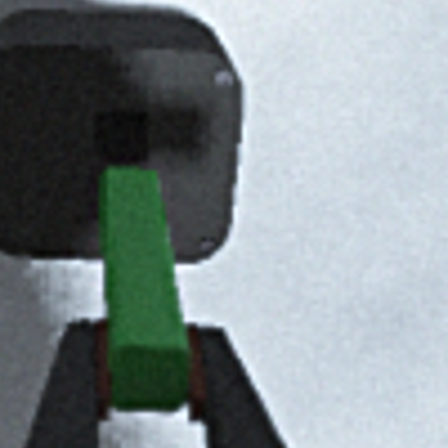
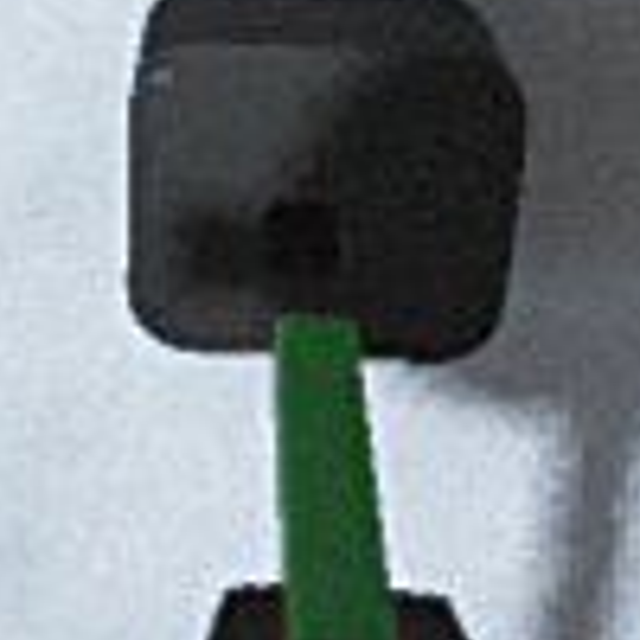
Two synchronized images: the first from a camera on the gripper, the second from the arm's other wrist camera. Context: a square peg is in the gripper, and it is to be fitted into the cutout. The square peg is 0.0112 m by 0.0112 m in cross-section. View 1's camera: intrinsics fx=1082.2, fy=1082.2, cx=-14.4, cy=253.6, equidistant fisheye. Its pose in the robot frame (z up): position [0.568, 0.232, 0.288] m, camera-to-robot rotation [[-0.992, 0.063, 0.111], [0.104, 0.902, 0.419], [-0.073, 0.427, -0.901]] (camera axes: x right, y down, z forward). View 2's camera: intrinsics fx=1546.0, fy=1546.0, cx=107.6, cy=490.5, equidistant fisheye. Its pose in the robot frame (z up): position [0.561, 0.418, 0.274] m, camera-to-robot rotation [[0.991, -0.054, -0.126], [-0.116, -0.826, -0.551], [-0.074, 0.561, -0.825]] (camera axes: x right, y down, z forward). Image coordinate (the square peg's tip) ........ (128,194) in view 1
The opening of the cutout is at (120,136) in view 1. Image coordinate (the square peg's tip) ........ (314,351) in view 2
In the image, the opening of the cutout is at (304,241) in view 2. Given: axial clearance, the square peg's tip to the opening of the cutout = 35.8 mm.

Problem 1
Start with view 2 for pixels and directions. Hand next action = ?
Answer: It's lined up and straight, so push it straight in.
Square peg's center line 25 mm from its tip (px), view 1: (134,248)
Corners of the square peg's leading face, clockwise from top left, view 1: (102,167), (158,169), (154,221), (99,219)
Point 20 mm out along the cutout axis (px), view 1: (124,167)
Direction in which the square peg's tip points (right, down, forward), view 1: [0.08, -0.43, 0.90]
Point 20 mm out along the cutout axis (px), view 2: (309,299)
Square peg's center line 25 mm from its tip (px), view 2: (322,449)
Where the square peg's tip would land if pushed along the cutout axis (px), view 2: (304,241)
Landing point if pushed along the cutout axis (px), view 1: (120,136)
